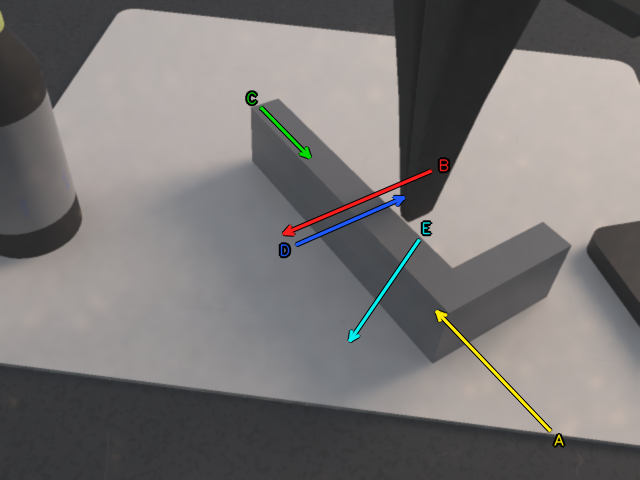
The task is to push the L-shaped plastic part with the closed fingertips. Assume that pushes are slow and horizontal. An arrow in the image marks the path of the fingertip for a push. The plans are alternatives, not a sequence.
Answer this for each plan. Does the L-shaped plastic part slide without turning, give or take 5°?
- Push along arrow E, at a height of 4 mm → No
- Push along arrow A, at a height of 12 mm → Yes
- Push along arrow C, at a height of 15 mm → Yes
